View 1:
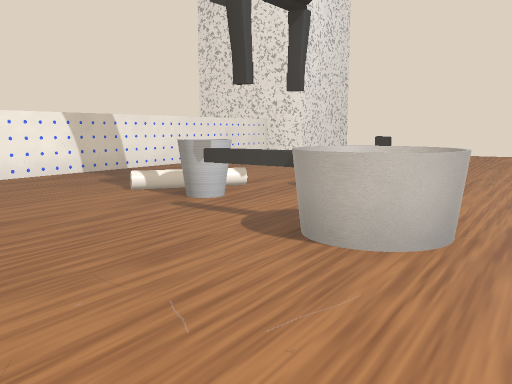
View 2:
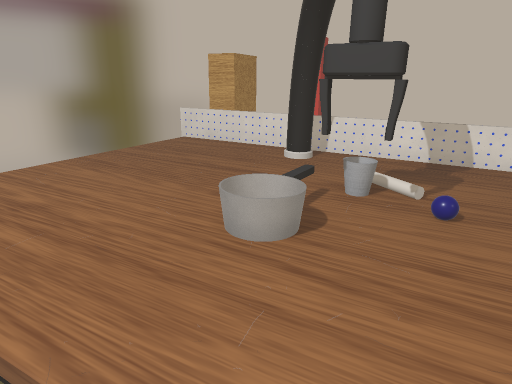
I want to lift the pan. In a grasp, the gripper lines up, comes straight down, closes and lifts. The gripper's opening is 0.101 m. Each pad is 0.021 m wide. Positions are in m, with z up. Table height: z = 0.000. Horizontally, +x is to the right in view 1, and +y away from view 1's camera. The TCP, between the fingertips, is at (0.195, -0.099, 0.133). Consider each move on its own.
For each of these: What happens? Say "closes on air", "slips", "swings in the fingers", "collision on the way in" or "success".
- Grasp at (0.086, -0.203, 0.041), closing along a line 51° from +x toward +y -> collision on the way in
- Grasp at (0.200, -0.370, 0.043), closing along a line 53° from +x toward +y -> collision on the way in
